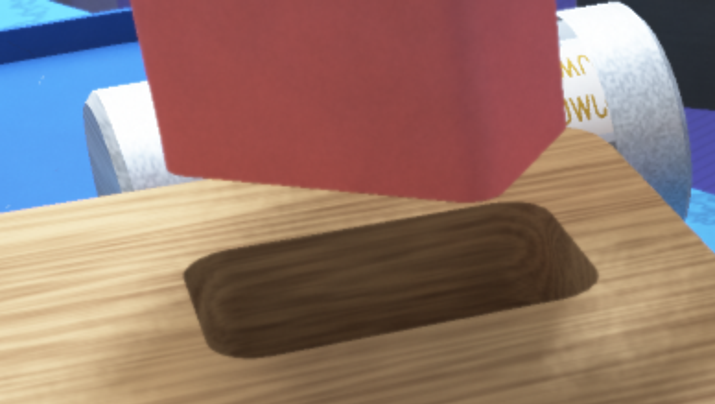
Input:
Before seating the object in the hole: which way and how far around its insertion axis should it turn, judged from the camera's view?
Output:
counterclockwise 38.5°
